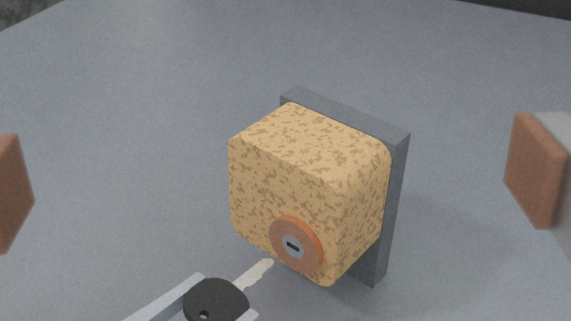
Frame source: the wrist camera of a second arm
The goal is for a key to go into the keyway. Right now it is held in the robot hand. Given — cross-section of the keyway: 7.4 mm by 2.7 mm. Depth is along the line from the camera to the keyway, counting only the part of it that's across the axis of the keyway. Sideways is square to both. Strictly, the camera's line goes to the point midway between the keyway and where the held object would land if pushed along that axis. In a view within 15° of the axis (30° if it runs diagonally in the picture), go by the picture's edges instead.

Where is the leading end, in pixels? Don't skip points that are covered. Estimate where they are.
(272, 261)

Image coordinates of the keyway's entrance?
(293, 246)

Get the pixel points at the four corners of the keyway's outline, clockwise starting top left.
(286, 241), (299, 248), (299, 252), (286, 245)

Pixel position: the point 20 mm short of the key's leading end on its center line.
(243, 284)

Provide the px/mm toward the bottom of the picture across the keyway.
2.2

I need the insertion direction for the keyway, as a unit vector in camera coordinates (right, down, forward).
[0.63, -0.43, 0.65]

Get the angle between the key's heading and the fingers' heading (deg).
5

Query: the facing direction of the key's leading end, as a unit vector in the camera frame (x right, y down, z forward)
[0.60, -0.34, 0.73]

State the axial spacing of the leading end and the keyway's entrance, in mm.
15.4

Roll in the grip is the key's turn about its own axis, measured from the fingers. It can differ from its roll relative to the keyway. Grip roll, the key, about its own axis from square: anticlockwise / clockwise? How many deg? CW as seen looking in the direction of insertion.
Can't tell exactly from this view: somewhere between 32 deg clockwise and 4 deg clockwise. A closer look or another angle would help.

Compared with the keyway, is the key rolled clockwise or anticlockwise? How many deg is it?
Can't tell exactly from this view: probably between 15 deg clockwise and 13 deg anticlockwise. A closer look or another angle would help.

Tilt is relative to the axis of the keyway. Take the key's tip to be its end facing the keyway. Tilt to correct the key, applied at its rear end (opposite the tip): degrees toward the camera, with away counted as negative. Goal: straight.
-7°

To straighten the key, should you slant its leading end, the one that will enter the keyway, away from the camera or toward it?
toward

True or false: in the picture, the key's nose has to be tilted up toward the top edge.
True

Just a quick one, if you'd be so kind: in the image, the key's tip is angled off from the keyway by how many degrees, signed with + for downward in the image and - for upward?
+2°
